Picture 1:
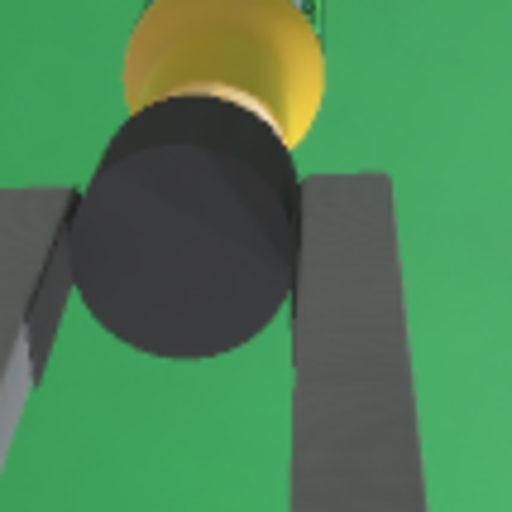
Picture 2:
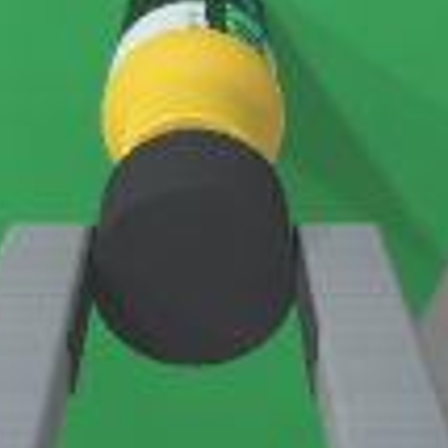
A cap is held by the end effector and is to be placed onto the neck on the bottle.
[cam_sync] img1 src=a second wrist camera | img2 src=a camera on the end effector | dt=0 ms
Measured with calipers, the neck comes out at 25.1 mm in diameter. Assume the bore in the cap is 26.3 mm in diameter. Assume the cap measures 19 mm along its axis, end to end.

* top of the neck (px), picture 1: (207,158)
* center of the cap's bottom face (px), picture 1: (197,191)
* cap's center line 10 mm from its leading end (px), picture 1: (189,222)
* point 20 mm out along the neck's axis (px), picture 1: (193,226)
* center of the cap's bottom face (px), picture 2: (194,212)
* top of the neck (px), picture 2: (191,185)
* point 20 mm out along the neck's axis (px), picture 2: (190,241)
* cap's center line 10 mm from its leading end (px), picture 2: (194,246)
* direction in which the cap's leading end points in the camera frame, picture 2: [0.00, -0.34, 0.94]
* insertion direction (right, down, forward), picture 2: [0.00, -0.27, 0.96]
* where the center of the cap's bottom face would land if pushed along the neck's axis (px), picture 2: (194,184)
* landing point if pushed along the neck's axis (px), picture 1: (204,158)
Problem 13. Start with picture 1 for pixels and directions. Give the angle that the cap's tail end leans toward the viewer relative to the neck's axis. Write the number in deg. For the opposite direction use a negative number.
4
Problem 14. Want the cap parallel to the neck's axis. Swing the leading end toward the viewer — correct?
yes
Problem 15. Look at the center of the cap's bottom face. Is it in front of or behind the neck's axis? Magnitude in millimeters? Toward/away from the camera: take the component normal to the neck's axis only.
0 mm
